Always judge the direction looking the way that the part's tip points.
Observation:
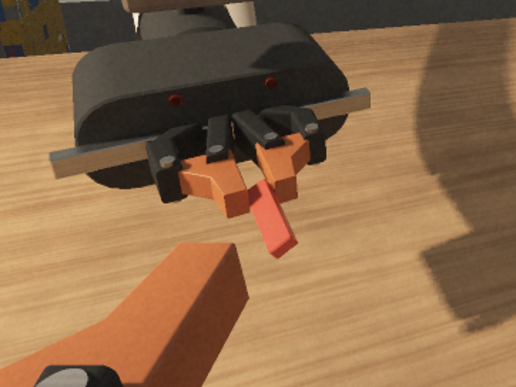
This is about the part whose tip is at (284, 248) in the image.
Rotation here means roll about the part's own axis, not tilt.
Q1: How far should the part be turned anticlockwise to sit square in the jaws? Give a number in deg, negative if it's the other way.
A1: 29
